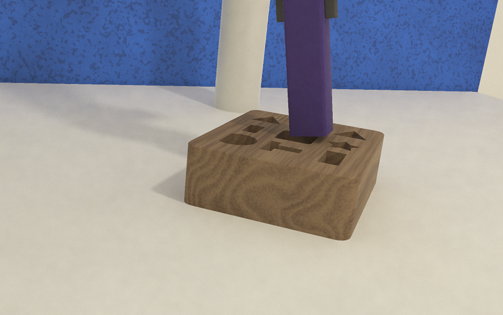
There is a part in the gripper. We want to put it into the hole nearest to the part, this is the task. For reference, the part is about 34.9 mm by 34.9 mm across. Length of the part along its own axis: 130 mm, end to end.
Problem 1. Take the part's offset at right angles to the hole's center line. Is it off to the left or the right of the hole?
right

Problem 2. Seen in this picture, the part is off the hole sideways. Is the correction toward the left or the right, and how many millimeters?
Toward the left, 13.3 mm

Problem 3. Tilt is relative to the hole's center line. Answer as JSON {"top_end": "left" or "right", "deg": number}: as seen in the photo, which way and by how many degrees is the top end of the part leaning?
{"top_end": "left", "deg": 10}

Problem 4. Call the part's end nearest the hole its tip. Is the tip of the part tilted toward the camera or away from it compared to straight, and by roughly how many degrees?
Toward the camera, 4°

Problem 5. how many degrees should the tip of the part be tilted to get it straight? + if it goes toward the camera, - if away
-4°
